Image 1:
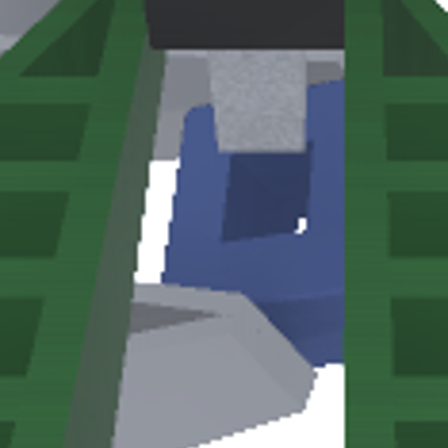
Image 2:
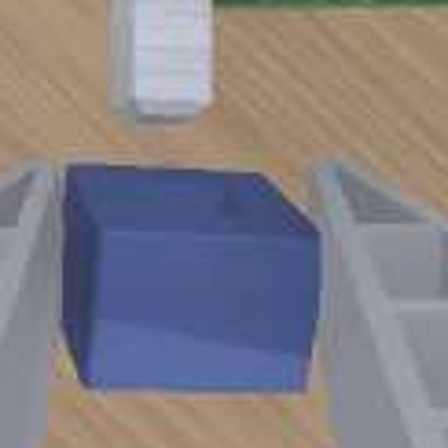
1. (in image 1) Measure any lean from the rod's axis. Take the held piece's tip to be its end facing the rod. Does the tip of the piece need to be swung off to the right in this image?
Yes.

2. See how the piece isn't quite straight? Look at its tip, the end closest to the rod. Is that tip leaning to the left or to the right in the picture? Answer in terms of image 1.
Left

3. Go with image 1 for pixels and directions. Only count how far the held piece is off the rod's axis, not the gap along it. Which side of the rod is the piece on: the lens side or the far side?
the lens side

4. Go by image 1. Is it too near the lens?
Yes

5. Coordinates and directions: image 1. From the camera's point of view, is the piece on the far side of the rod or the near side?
The near side

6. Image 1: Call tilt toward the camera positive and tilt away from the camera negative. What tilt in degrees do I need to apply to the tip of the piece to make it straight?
+3°

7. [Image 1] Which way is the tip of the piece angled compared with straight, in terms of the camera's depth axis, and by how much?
Away from the camera, 3°

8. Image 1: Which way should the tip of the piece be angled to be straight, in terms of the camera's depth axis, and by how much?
Toward the camera, 3°
